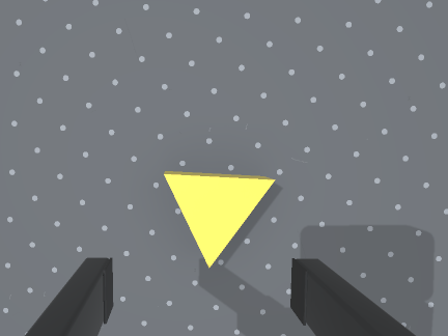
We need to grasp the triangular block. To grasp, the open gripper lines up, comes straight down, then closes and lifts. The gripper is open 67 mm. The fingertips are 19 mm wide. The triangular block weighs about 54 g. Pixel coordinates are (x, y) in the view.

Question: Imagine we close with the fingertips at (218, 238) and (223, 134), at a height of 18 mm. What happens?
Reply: A finger hits the triangular block on the way in.
